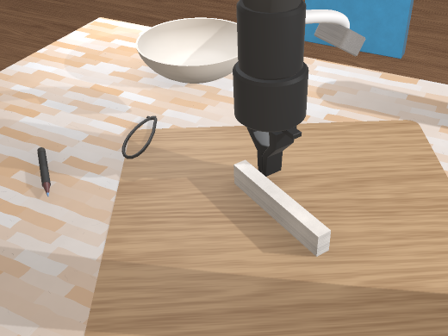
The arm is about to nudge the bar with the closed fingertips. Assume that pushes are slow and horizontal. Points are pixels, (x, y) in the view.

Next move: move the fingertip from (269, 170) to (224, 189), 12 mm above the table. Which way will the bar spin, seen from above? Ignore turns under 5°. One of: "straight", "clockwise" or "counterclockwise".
counterclockwise
